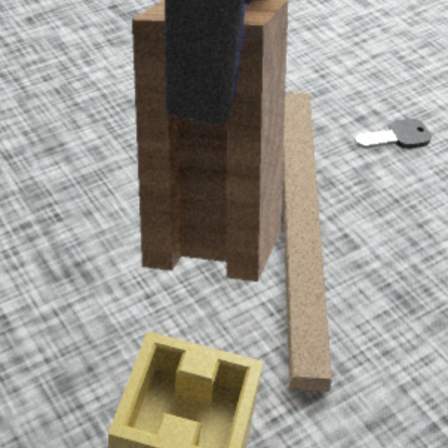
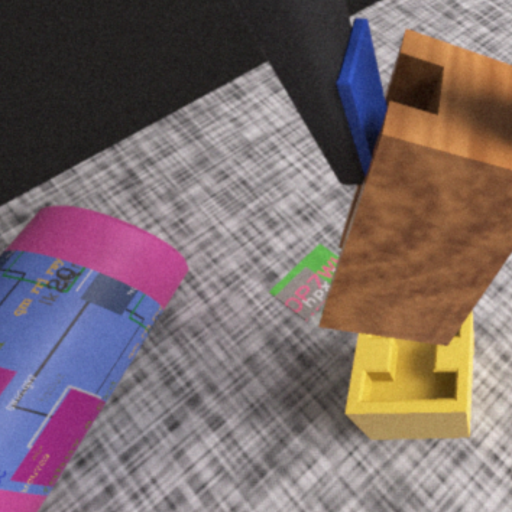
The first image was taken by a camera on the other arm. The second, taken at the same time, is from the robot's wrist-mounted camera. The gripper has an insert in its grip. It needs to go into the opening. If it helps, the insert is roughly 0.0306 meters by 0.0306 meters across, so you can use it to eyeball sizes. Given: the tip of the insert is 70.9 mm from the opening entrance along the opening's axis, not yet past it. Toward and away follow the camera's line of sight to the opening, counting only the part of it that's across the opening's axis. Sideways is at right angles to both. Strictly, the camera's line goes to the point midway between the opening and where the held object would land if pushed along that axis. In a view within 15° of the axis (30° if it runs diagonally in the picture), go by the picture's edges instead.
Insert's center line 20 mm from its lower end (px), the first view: (213, 179)
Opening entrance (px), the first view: (188, 396)

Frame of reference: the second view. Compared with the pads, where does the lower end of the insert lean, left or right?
Left

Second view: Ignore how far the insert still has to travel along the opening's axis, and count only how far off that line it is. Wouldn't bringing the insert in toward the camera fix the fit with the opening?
No

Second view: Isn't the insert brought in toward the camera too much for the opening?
Yes
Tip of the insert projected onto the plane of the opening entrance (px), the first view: (199, 391)
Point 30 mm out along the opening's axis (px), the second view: (403, 325)
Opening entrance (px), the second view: (412, 353)
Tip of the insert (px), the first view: (214, 247)
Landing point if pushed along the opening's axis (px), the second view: (420, 361)
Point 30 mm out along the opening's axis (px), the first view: (193, 342)
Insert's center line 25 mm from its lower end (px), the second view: (420, 226)

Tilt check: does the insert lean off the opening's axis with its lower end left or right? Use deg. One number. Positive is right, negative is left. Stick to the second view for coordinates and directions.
-22

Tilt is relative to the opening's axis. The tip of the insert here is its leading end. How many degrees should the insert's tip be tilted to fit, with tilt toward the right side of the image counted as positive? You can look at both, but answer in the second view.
22°

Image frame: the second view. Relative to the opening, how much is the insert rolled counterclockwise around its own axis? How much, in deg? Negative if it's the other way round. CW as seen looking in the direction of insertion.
-1
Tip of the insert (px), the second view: (394, 282)

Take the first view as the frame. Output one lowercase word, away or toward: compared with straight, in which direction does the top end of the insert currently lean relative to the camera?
away
